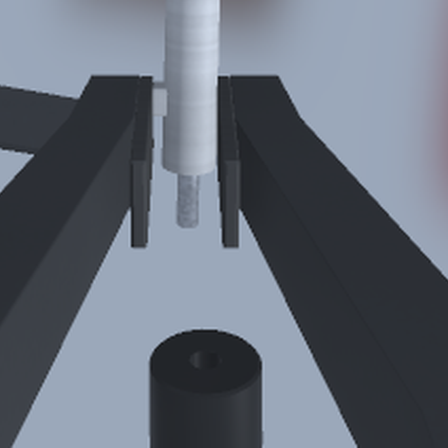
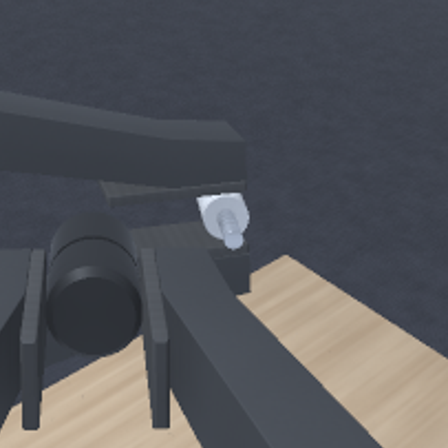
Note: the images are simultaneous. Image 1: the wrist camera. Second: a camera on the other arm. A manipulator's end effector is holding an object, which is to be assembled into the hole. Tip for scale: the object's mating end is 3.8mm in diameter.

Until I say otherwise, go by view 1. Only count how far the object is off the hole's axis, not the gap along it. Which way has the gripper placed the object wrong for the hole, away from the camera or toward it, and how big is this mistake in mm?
Away from the camera, 27 mm.
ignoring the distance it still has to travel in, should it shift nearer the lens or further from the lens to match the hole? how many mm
nearer the lens, 27 mm
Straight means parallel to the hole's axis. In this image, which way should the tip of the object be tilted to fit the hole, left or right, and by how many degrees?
Right, 2 degrees
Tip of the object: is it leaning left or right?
Left.
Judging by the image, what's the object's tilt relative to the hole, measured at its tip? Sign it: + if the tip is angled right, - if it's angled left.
-2°
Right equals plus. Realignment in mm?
3 mm
